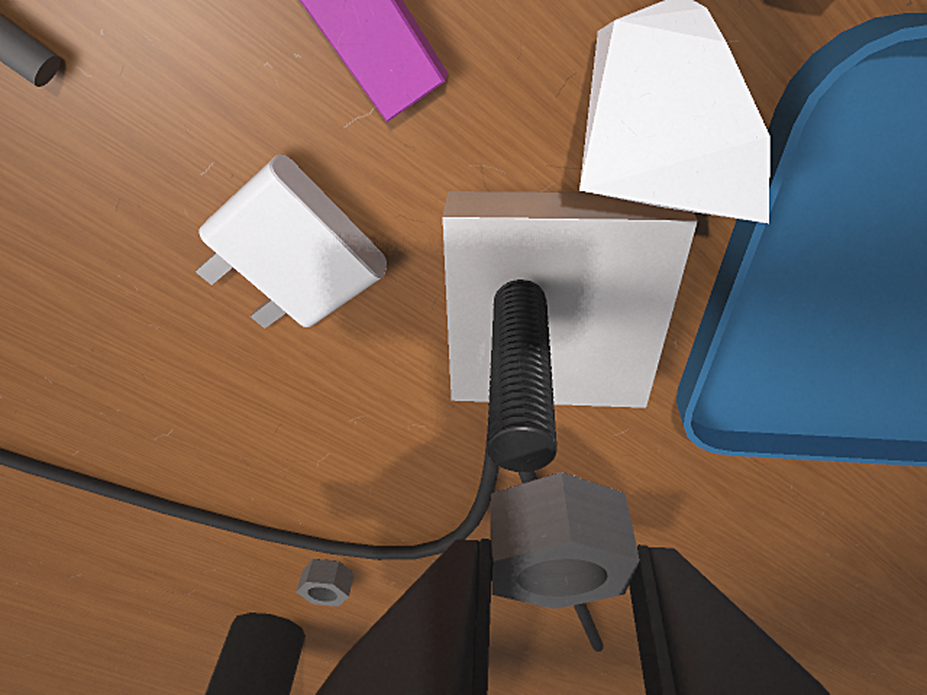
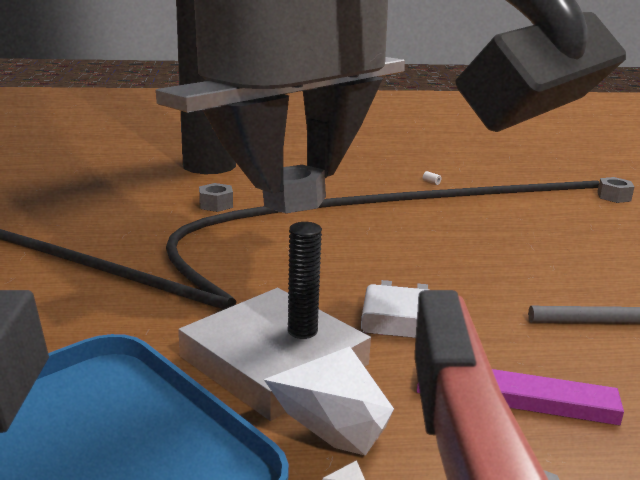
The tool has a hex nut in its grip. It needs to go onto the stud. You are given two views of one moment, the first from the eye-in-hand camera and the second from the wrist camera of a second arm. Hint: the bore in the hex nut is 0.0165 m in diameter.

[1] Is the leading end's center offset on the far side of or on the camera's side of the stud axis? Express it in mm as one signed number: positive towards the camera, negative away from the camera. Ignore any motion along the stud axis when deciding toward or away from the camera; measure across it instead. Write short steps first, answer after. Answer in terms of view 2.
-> View 2: leading end at [295, 202], stud at [305, 227]
View 1: leading end at [554, 511], stud at [521, 451]
Let g be the gap along the axis, d the offset away from view 2's camera, and s the offset to the right in view 2
s ≈ -5.1 mm
In view 2 it looks 11.6 mm out along the axis: 0.92 g + 0.39 d = 11.6
In view 1 it looks 6.3 mm across the axis (right is positive): -0.73 d - 0.68 s = 6.3
Solving: g = 14.3 mm, d = -3.9 mm
So: +3.9
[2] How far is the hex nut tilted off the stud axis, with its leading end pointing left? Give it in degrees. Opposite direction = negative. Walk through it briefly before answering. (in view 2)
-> Leading end at [295, 202]
10 mm back along its center line: [293, 181]
If it were straight, that would be at [295, 181]
The difference has a component of 2.2 px left
At about 2.18 px/mm, that's 2.2 / 2.18 = 1.0 mm
Its tail end leans asin(1.0 / 10) = 6° that way, so its leading end points right
So: -6
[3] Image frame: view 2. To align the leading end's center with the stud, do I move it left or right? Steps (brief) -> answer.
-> Leading end at [295, 202], stud at [305, 227]
Gap along the axis ≈ 14.3 mm
Pushed straight on, it lands at [294, 230]
Its miss has a component of 10.7 px left
Scale that way ≈ 2.11 px/mm
Offset = 10.7 / 2.11 = 5.1 mm
So: Right
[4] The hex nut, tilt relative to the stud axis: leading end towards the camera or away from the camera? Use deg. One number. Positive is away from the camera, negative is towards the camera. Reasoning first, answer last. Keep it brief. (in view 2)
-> Leading end at [295, 202]
10 mm back along its center line: [293, 181]
If it were straight, that would be at [295, 181]
The difference has a component of 0.1 px away from the camera
At about 0.73 px/mm, that's 0.1 / 0.73 = 0.1 mm
Its tail end leans asin(0.1 / 10) = 1° that way, so its leading end points towards the camera
So: -1
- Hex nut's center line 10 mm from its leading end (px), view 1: [559, 559]
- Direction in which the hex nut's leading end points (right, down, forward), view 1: [0.01, -0.71, 0.71]
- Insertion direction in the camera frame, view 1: [0.07, -0.64, 0.76]
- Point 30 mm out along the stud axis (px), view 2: [307, 167]
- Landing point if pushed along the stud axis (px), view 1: [550, 455]
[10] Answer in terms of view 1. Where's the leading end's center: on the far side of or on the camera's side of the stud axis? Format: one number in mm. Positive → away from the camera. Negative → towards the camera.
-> +1.3
